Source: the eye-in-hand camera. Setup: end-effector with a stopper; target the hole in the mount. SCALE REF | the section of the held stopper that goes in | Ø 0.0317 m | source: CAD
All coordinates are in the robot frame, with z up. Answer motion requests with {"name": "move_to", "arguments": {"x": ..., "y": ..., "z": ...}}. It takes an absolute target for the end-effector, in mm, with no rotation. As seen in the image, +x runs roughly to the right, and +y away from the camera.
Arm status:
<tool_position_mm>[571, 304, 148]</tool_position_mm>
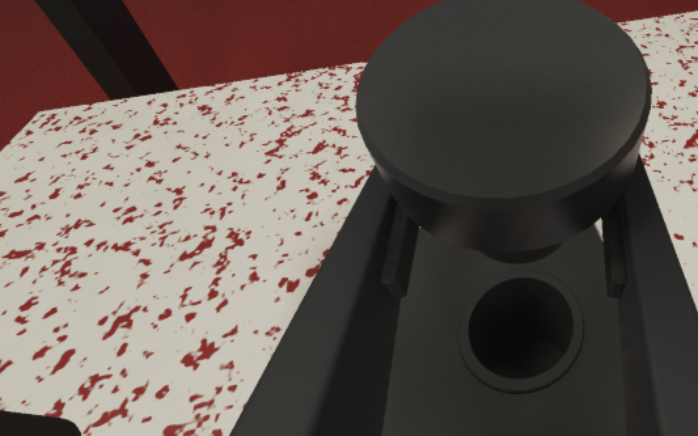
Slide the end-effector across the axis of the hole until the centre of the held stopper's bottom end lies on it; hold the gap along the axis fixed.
{"name": "move_to", "arguments": {"x": 568, "y": 308, "z": 148}}
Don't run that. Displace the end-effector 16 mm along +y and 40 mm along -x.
{"name": "move_to", "arguments": {"x": 531, "y": 320, "z": 148}}
